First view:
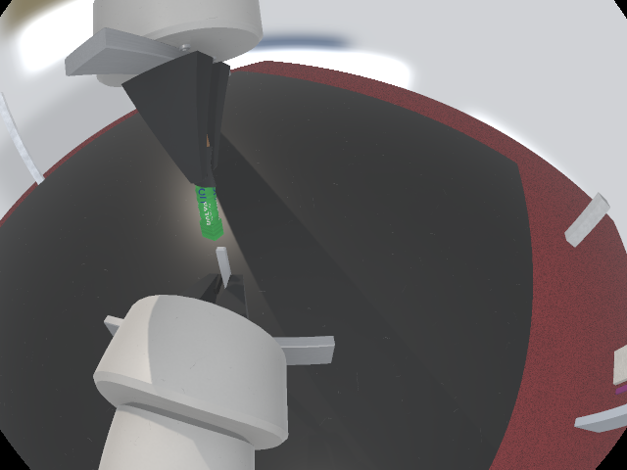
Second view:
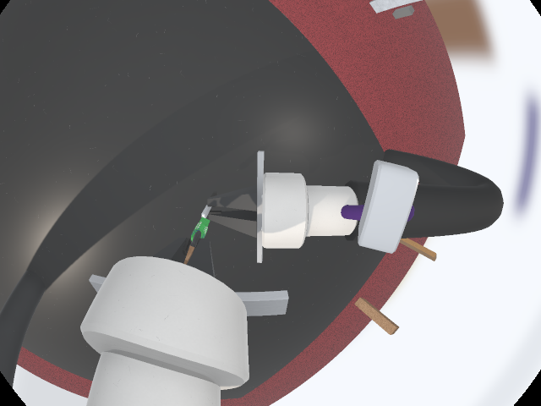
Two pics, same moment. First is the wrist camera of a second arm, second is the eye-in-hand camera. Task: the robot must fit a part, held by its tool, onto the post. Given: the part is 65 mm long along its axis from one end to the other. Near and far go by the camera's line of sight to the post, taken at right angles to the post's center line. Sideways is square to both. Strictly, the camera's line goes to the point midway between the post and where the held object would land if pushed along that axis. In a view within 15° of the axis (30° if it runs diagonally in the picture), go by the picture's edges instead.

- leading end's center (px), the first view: (213, 235)
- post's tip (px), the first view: (220, 247)
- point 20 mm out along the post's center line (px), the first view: (215, 218)
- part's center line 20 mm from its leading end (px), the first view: (207, 203)
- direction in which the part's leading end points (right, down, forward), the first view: [-0.05, 0.86, 0.50]
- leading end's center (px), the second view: (204, 223)
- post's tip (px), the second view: (203, 216)
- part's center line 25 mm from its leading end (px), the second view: (198, 235)
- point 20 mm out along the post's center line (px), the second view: (198, 225)
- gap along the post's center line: 10.8 mm
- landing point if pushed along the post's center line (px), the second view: (206, 218)
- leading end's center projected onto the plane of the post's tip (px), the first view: (216, 250)
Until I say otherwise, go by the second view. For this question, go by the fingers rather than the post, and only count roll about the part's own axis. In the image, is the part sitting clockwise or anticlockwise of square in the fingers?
clockwise
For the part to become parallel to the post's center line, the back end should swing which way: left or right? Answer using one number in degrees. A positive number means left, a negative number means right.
0.0
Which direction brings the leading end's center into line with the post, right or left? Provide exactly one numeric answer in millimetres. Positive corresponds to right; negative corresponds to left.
-3.7
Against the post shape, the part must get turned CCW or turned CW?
CCW
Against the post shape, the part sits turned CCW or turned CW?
CW
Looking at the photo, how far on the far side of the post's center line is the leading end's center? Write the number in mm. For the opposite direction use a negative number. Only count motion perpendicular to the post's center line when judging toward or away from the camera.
0.0
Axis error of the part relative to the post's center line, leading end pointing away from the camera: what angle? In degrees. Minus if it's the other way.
0.0
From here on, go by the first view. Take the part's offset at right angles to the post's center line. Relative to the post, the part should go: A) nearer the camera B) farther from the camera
B
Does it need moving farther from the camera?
Yes.
